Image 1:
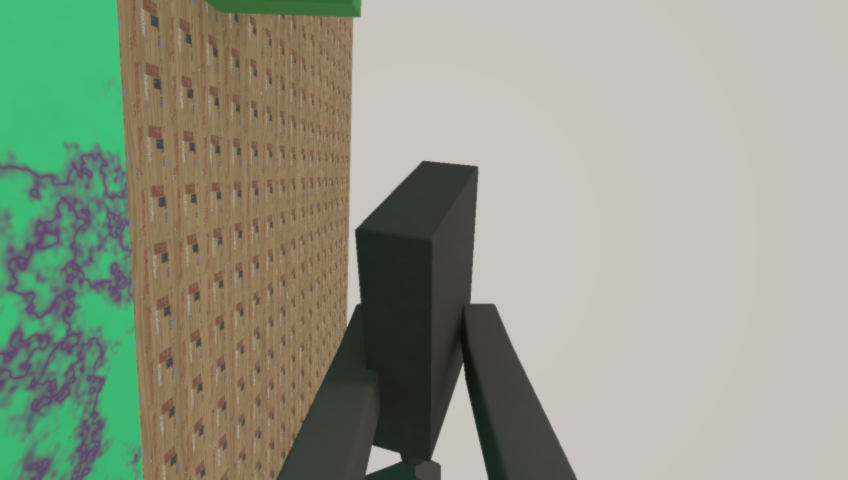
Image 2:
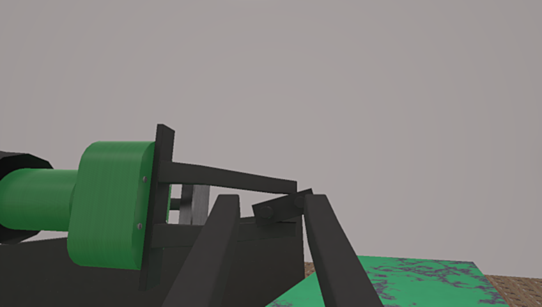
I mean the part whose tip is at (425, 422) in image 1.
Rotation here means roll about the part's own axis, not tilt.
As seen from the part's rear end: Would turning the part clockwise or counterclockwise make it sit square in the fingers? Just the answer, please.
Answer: Counterclockwise
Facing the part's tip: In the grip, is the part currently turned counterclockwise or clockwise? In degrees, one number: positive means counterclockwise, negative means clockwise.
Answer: 17
